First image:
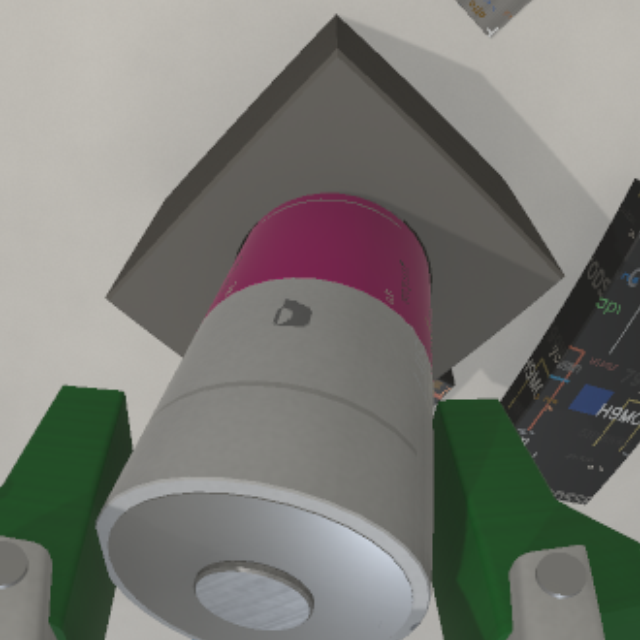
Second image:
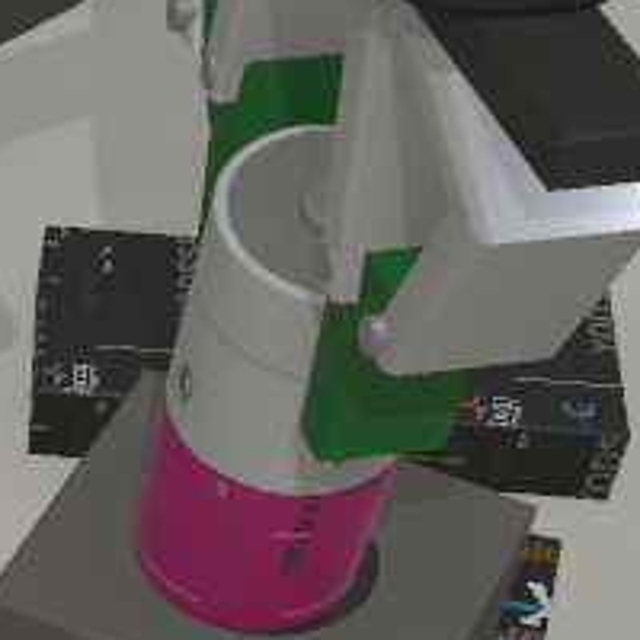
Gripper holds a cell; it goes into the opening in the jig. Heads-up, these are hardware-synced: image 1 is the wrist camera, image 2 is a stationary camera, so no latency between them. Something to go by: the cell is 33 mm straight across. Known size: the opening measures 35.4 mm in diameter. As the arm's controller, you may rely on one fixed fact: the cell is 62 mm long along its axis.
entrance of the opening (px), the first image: (331, 286)
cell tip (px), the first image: (333, 281)
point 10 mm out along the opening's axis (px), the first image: (331, 318)
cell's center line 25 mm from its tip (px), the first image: (312, 370)
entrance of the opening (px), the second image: (256, 549)
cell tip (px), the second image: (244, 542)
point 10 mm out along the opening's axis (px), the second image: (269, 497)
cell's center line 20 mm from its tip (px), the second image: (274, 444)
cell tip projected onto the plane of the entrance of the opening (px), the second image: (242, 551)
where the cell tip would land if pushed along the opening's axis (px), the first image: (333, 276)
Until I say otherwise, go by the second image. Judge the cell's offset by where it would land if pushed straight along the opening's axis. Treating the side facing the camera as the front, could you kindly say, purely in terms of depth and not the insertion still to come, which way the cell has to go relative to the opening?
Toward the back
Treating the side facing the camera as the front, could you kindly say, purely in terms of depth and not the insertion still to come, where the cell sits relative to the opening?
In front of it
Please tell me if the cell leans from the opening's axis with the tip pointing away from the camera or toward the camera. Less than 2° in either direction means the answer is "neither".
away
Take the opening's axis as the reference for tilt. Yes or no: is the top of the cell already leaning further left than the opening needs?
no
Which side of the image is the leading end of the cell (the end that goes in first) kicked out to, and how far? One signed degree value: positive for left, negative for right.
2°
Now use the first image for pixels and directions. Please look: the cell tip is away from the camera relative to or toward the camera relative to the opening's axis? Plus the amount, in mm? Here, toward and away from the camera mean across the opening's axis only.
2.1 mm toward
